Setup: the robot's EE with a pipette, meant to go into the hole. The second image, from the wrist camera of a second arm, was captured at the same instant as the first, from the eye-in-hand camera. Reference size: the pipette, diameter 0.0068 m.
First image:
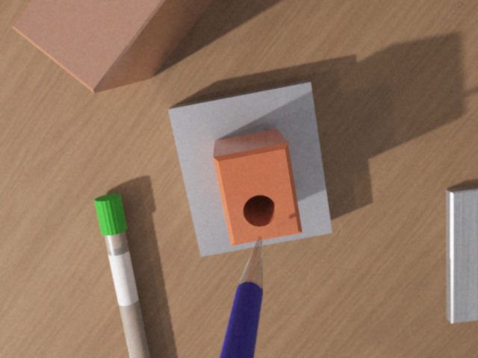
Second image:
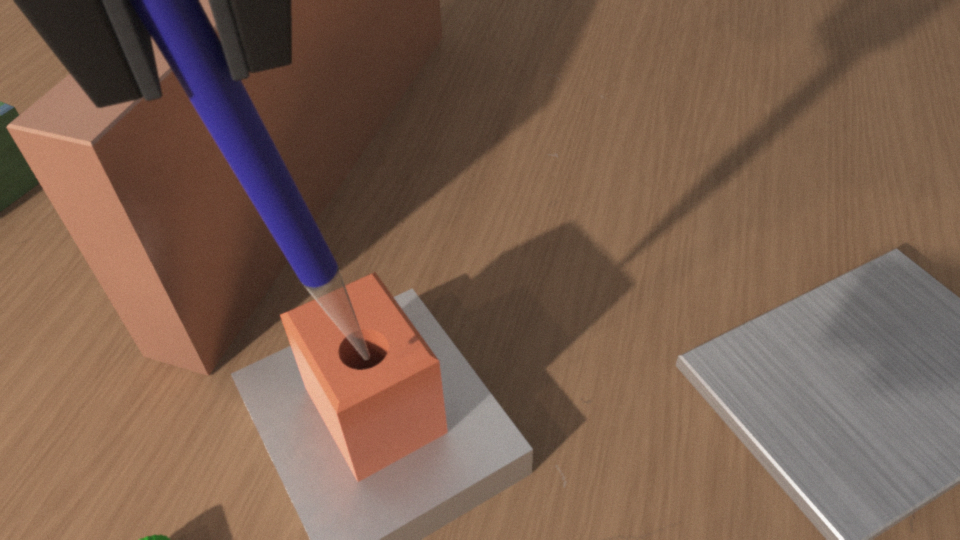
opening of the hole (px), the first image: [259, 210]
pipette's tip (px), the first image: [260, 238]
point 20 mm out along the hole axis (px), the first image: [264, 233]
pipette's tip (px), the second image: [366, 356]
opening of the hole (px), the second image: [363, 349]
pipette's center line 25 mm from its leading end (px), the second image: [329, 291]
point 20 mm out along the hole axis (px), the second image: [349, 289]
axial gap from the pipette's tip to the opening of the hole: 6 mm
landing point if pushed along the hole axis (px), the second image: [371, 374]
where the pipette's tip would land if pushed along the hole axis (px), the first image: [258, 231]

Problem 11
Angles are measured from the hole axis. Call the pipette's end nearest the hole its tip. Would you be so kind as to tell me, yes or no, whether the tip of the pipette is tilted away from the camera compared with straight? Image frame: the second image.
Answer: Yes

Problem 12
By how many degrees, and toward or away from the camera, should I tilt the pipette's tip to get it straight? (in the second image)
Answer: 5 degrees, toward the camera.

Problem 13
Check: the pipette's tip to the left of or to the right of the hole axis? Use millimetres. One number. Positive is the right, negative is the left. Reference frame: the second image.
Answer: 0

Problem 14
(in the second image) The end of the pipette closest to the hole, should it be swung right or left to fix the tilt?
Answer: It should be swung left.

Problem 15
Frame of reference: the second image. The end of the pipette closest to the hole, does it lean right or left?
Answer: It leans right.

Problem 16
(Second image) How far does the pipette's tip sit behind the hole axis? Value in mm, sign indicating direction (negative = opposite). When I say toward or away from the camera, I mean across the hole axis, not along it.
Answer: -7

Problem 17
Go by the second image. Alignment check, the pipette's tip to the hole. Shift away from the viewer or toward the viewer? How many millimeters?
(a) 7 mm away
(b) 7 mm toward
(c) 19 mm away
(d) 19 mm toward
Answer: a

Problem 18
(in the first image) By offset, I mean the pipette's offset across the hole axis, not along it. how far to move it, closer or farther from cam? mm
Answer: closer, 7 mm

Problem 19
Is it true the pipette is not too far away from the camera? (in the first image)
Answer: No

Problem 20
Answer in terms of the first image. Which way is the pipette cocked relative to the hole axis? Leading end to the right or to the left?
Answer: right

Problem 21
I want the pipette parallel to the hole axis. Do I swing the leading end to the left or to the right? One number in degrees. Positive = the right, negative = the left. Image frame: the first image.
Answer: -10
